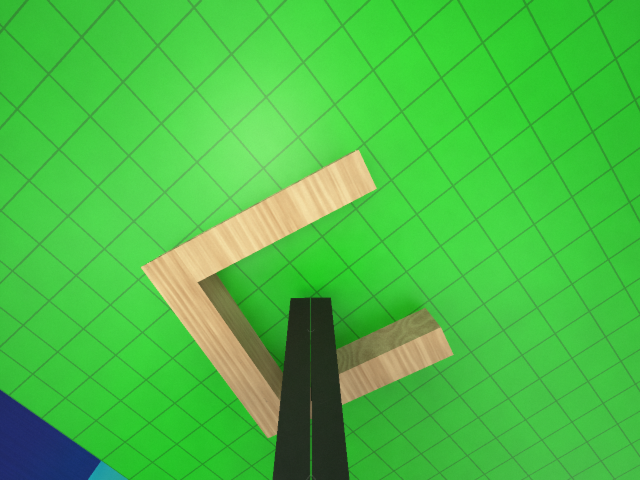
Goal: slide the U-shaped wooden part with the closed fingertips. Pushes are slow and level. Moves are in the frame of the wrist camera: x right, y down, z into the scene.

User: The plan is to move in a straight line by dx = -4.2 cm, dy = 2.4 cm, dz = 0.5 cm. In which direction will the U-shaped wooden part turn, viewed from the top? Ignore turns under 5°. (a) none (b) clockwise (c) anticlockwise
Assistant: a

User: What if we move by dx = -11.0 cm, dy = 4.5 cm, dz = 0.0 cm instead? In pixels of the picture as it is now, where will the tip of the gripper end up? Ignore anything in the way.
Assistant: (56, 411)

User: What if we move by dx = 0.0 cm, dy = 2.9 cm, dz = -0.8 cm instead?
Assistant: (310, 382)

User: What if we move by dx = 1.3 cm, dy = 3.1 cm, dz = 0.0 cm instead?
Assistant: (341, 378)
